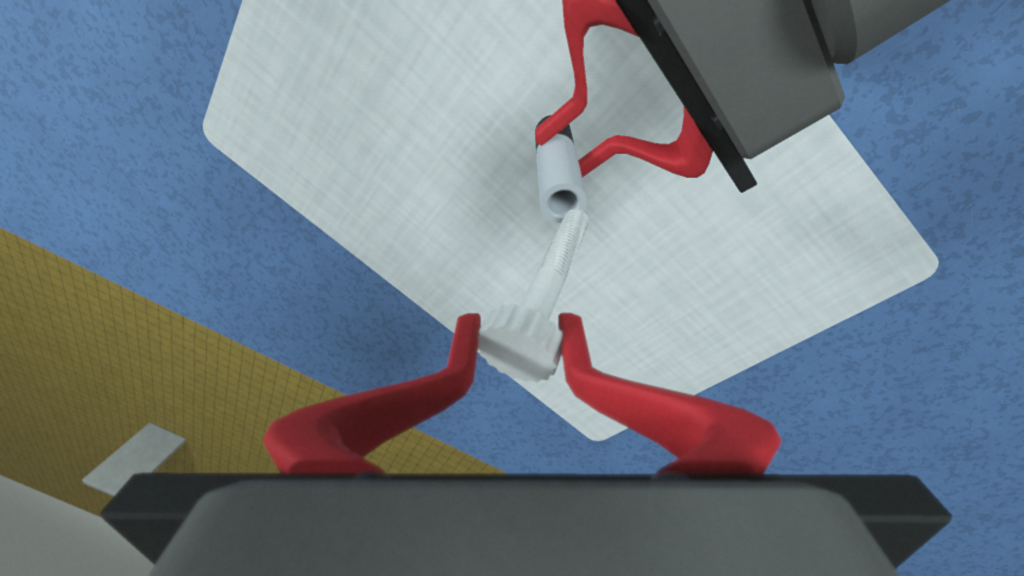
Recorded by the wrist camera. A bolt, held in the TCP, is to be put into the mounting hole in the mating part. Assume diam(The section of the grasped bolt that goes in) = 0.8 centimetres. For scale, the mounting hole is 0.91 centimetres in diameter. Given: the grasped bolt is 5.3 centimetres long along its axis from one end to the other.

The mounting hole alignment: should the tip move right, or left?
Left

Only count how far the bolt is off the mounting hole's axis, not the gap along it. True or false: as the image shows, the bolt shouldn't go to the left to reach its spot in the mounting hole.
False

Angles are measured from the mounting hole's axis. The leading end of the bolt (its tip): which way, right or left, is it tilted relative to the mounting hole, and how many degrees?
Right, 20.5°

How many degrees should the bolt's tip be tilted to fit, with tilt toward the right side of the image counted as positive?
-20.5°

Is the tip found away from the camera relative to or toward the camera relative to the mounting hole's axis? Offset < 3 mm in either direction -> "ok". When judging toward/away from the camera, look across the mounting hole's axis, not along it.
Away

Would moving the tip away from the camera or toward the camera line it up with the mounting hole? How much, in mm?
Toward, 3.8 mm
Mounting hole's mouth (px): (563, 204)
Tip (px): (577, 219)
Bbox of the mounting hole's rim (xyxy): [548, 191, 578, 216]
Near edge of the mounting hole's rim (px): (561, 191)
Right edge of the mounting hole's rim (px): (577, 201)
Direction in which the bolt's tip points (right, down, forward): [0.36, -0.67, 0.65]
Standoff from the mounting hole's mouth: 4.1 mm
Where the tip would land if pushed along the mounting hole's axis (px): (575, 212)
